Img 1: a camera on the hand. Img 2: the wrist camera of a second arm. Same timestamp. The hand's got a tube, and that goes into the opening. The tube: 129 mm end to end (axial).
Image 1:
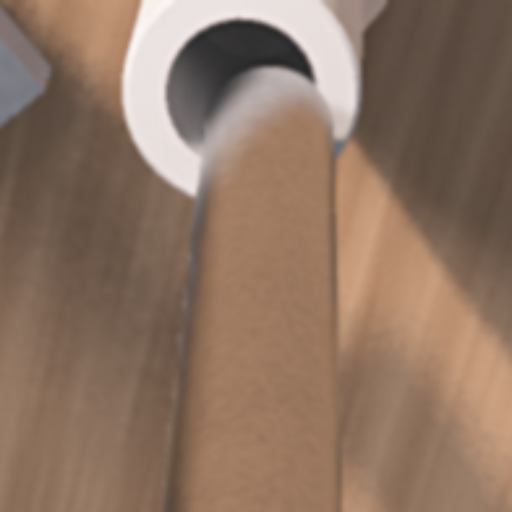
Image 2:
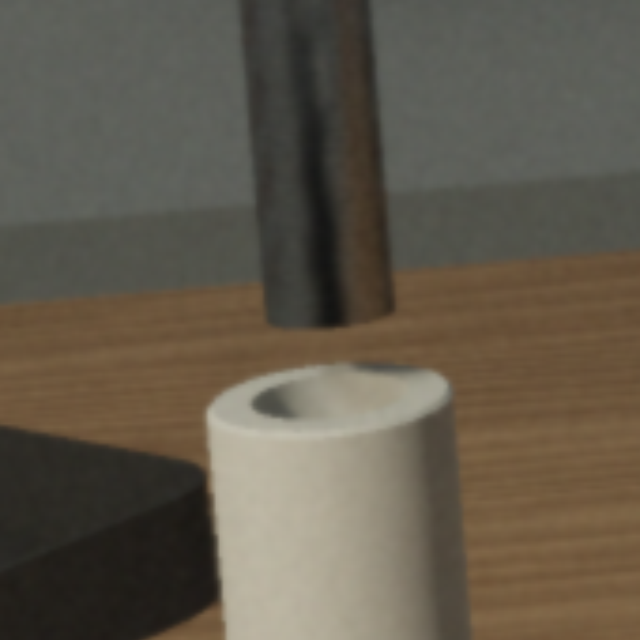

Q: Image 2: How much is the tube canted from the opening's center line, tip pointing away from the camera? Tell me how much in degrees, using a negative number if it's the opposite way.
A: -1
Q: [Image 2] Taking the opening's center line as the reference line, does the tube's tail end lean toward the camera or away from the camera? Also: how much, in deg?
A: away, 1°
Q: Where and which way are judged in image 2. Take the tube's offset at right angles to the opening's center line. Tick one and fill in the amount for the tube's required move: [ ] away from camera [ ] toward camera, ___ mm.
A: Toward camera, 2.6 mm
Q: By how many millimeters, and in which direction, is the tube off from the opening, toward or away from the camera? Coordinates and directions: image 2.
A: 2.6 mm away from the camera
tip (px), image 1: (268, 132)
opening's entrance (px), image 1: (241, 94)
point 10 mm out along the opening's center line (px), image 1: (235, 136)
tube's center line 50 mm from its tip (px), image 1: (256, 403)
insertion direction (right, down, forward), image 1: [0.07, -0.55, 0.83]
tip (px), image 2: (331, 313)
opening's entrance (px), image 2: (329, 396)
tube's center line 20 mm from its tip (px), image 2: (309, 60)
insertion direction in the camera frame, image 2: [0.07, 0.99, 0.09]
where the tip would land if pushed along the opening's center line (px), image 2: (337, 386)
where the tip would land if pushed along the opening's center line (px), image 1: (271, 109)
